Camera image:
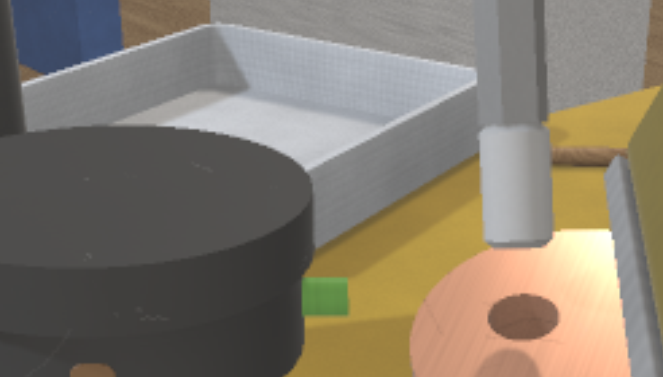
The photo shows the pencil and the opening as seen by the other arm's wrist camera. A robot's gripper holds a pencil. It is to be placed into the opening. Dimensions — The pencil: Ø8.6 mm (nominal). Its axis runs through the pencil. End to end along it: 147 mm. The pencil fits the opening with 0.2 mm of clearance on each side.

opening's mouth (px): [523, 316]
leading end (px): [519, 247]
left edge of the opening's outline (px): [487, 318]
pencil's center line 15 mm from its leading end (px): [513, 121]
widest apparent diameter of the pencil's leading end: 53 px
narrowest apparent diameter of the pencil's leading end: 4 px
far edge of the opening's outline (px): [522, 293]
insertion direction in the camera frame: [0.03, 0.70, 0.71]
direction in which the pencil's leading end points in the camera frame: [0.04, 0.98, 0.21]
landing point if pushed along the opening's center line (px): [521, 300]
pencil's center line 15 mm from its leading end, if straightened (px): [515, 142]
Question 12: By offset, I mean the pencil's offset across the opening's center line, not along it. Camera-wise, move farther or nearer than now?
Nearer
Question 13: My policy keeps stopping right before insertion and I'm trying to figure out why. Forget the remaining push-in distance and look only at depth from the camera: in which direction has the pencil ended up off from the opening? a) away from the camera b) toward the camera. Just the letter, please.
a
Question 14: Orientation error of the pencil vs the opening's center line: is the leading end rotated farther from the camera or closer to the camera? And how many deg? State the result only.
33° closer
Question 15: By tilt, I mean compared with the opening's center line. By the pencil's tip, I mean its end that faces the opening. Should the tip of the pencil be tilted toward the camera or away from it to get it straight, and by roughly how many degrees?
Away from the camera, 33°
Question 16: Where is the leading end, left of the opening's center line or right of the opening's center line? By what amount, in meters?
0.0002 m left
